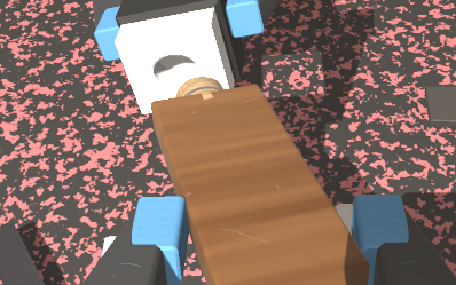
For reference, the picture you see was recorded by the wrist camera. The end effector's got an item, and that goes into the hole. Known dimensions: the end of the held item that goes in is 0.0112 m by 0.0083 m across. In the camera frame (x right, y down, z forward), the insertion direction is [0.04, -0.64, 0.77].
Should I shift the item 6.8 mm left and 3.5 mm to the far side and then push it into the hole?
No. Swing the item's rear end 17° left and 8° to the far side, pivoting on its tip. Turn it 12° counterclockwise, as seen from its rear end. Then make that move, and slide it straight in.
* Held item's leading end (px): [199, 91]
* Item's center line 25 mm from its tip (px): [225, 147]
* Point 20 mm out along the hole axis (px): [163, 115]
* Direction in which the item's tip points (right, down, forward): [-0.29, -0.57, 0.77]
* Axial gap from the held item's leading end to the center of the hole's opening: 12.1 mm
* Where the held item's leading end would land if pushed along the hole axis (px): [204, 66]
